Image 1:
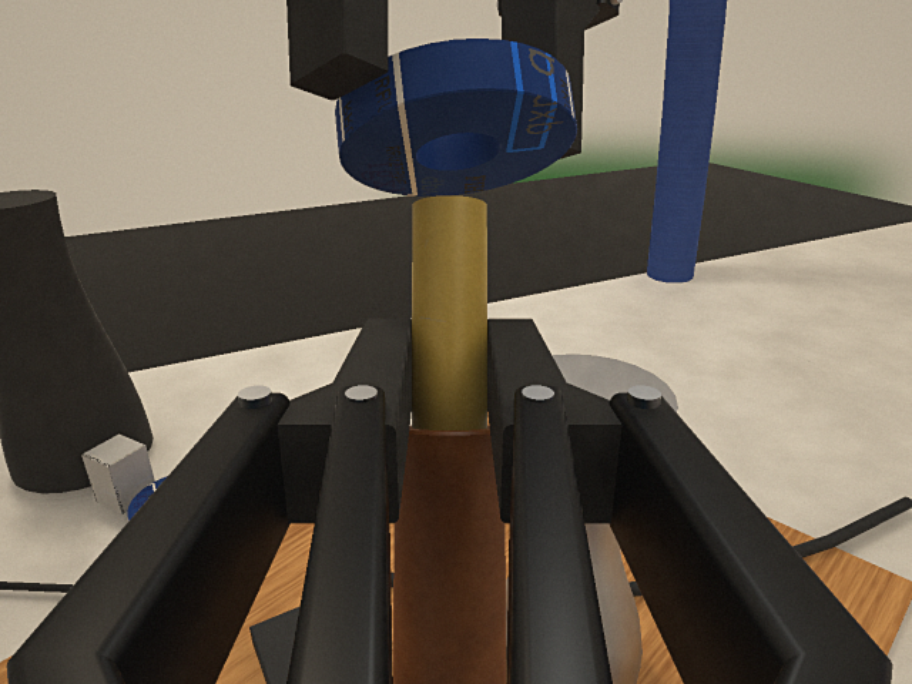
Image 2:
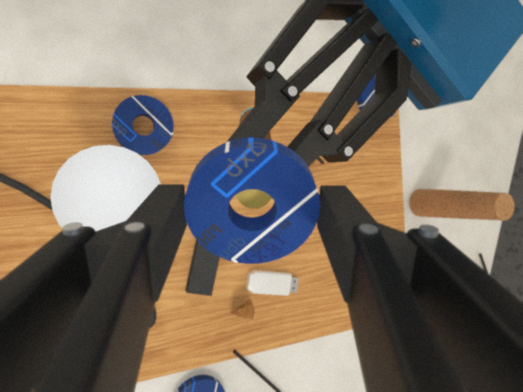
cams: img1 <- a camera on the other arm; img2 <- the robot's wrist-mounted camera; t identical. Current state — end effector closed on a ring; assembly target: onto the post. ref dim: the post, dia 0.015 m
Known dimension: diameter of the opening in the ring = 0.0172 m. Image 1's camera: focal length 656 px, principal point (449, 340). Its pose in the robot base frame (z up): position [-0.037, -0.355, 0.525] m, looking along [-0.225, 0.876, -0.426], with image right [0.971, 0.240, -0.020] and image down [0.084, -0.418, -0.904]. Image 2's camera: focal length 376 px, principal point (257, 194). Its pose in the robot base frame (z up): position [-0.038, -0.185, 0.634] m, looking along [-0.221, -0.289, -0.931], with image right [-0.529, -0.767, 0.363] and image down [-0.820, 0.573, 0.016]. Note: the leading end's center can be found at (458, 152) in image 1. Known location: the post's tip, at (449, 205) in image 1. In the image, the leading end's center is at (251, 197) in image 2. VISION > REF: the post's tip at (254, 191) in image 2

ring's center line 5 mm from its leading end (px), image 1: (455, 129)
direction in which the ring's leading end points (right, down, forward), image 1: [0.11, 0.98, -0.14]
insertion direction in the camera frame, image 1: [0.00, 1.00, -0.06]
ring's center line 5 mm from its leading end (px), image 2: (252, 204)
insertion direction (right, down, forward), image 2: [-0.01, -0.36, 0.93]
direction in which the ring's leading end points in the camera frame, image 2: [-0.03, -0.49, 0.87]
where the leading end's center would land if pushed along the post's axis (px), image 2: (252, 187)
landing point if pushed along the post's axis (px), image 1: (458, 205)

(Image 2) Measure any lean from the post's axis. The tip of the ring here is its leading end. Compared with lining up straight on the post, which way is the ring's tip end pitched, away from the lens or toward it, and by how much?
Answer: Toward the lens, 8°

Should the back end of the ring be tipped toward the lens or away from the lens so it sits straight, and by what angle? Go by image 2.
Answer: Toward the lens, 8°

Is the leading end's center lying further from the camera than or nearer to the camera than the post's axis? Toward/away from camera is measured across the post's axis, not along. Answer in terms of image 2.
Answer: nearer

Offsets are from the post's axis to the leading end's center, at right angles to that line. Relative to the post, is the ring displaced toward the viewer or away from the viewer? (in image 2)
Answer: Toward the viewer

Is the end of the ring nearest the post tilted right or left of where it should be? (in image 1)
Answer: right
